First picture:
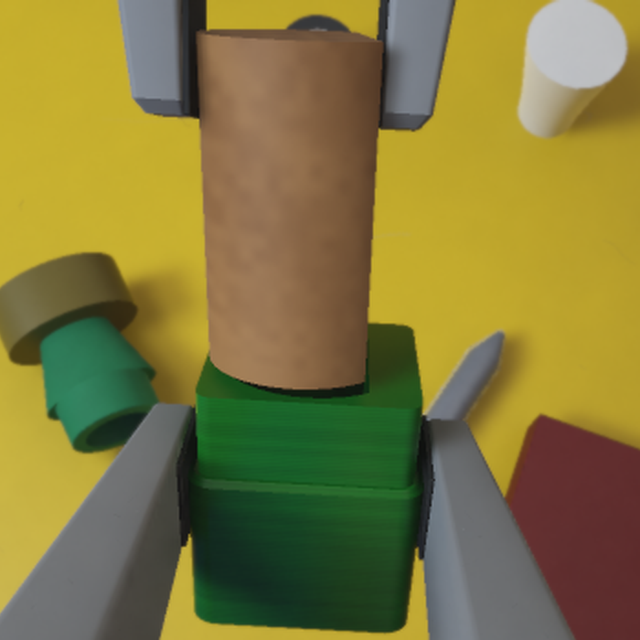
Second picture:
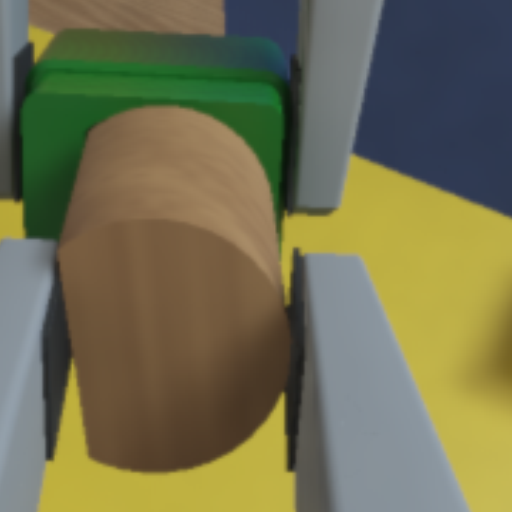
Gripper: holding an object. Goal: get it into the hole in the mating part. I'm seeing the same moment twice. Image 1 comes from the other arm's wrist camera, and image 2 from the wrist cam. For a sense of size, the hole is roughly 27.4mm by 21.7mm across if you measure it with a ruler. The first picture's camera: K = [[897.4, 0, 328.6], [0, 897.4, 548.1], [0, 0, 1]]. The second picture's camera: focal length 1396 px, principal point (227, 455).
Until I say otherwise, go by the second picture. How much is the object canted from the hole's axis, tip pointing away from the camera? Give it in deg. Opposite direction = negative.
-2.4

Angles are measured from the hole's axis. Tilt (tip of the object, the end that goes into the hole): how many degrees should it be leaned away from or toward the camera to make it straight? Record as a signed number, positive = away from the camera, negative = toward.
2.4°

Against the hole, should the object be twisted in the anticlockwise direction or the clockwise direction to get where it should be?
clockwise

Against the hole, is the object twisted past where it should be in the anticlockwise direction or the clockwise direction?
anticlockwise

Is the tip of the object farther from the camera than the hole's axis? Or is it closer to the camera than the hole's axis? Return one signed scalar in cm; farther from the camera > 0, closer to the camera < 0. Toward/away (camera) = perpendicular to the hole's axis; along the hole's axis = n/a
-0.18

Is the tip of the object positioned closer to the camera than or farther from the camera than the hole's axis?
closer

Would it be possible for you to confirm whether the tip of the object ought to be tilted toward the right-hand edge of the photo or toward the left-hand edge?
It ought to be tilted toward the right-hand edge.

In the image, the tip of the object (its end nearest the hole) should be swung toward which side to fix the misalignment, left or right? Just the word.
right
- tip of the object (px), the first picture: (302, 354)
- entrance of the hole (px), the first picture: (313, 357)
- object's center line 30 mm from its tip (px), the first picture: (305, 124)
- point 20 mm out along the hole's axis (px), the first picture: (319, 215)
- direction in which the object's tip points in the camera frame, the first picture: [-0.03, 0.85, 0.53]
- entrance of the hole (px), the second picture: (149, 225)
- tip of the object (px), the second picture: (162, 215)
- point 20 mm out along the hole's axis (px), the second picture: (140, 278)
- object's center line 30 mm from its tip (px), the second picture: (155, 312)
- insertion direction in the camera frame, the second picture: [0.00, -0.43, 0.90]
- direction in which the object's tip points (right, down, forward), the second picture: [-0.02, -0.48, 0.88]
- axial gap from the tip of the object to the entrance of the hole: 0.11 cm
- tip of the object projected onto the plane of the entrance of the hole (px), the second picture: (163, 213)
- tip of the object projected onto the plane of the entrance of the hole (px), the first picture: (302, 361)
